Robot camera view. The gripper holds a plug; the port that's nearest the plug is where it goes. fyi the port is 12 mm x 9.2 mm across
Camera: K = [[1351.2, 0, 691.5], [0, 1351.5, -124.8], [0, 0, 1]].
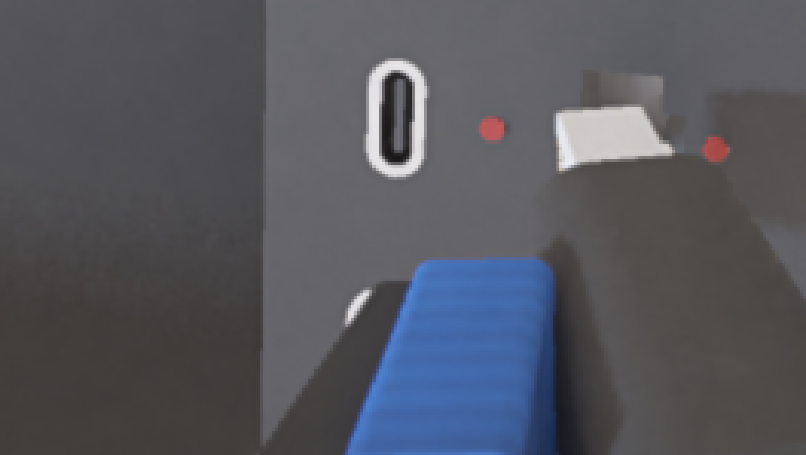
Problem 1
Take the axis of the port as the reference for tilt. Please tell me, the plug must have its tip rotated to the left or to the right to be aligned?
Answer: To the right.
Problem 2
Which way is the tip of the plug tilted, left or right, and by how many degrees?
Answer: Left, 15 degrees
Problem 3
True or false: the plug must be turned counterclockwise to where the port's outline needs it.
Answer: False
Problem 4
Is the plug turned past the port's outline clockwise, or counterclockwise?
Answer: counterclockwise
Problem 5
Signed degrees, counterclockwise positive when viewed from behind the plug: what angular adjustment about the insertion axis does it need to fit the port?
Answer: -4
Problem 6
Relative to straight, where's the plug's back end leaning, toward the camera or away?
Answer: It's leaning toward the camera.
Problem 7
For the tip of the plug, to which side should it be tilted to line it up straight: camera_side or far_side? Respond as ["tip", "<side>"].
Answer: ["tip", "camera_side"]
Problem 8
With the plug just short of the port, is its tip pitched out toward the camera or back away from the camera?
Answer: Back away from the camera
